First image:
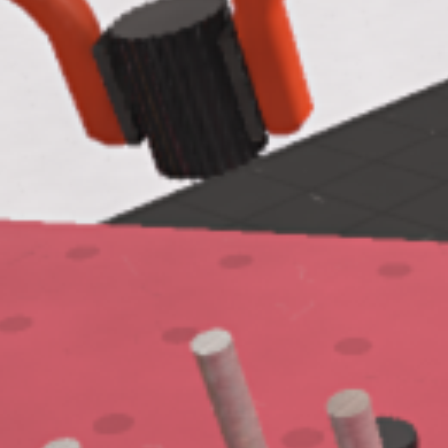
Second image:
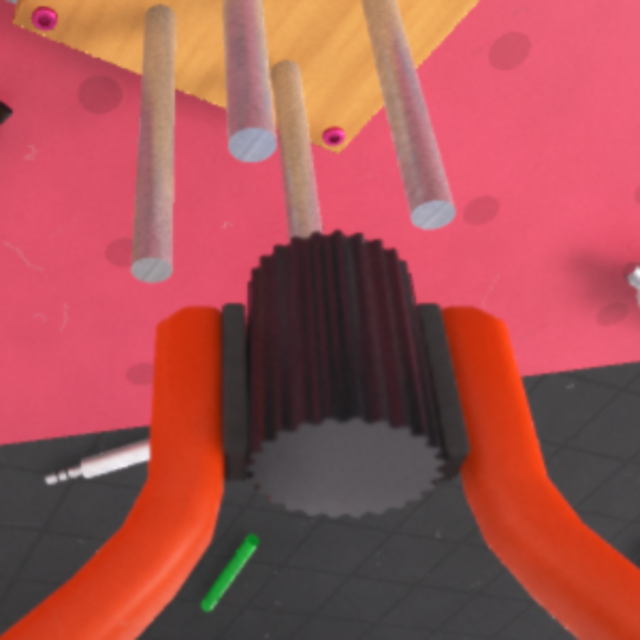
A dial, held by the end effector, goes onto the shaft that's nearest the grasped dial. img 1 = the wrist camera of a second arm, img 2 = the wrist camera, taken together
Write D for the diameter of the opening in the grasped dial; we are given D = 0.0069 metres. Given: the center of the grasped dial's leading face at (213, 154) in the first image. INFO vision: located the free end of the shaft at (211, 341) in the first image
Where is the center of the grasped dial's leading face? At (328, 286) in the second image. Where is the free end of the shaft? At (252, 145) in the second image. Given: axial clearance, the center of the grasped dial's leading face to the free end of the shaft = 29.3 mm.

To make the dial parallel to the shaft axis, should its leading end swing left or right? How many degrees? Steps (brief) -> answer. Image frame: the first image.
Leading end at (213, 154)
20 mm back along its center line: (171, 24)
If it were straight, that would be at (174, 27)
The difference has a component of 1.9 px left
At about 7.08 px/mm, that's 1.9 / 7.08 = 0.3 mm
Its tail end leans asin(0.3 / 20) = 1° that way, so its leading end points right
Answer: left, 1°

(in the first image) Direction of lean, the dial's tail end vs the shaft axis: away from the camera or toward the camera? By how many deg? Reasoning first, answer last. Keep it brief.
If it were straight, the dial would be seen about 63° from end-on
It's seen about 69° from end-on
Its tail end leans 69 - 63 = 6° away from the camera, so its leading end points toward the camera
Answer: away, 6°

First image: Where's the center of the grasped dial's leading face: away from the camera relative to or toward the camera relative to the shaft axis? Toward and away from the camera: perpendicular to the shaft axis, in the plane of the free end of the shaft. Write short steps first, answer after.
The first image: leading end at (213, 154), shaft at (211, 341)
The second image: leading end at (328, 286), shaft at (252, 145)
Let g be the gap along the axis, d the offset away from the first image's camera, and s the offset to the right in the first image
s ≈ 9.2 mm
In the first image it looks 26.3 mm out along the axis: 0.84 g + 0.54 d - 0.01 s = 26.3
In the second image it looks 15.7 mm out along the axis: 0.7 g - 0.65 d - 0.29 s = 15.7
Solving: g = 29.3 mm, d = 3.3 mm
Answer: away
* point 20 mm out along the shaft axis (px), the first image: (175, 235)
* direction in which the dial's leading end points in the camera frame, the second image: [0.03, -0.69, 0.73]
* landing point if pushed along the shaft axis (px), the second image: (303, 103)
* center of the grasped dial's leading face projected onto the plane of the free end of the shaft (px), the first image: (262, 314)

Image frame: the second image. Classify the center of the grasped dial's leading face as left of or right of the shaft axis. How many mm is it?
right, 7.3 mm

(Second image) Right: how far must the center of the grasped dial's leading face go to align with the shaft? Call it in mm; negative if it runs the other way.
-7.3
